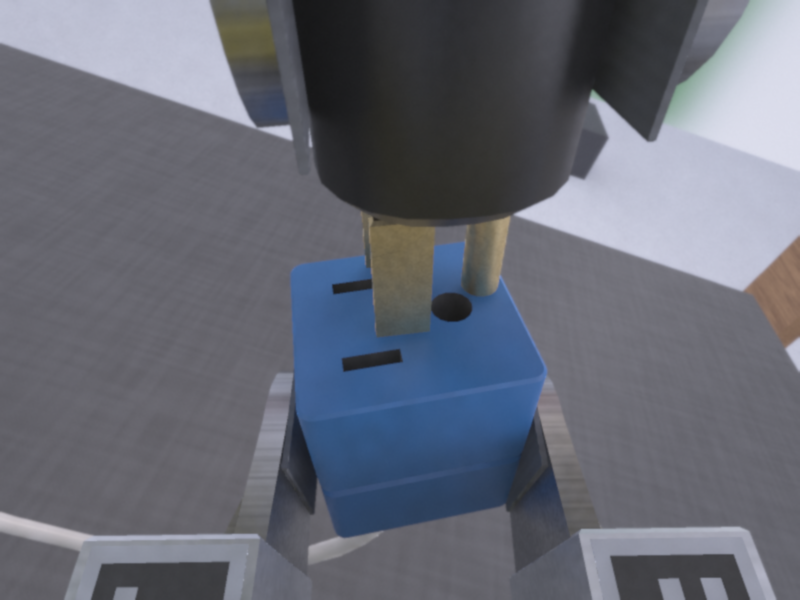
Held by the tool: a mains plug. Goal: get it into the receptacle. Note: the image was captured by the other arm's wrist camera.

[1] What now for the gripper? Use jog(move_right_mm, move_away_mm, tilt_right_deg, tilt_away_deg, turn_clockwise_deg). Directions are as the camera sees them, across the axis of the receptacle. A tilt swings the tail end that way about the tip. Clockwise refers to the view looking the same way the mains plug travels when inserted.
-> jog(-3.6, -3.7, -1, -1, -2)
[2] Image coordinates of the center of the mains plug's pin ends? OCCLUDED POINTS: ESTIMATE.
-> (434, 291)
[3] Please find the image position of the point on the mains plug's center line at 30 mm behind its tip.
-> (448, 35)
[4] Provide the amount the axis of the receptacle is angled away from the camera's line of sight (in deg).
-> 44°
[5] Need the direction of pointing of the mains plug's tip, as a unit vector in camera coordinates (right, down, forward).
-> [0.01, 0.72, 0.70]
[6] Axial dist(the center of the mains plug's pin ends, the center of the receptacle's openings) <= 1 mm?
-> Yes
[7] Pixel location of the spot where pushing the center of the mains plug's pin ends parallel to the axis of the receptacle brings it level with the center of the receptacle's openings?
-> (434, 293)
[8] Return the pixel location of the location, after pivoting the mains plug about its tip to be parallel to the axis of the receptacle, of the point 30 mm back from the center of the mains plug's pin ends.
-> (443, 37)
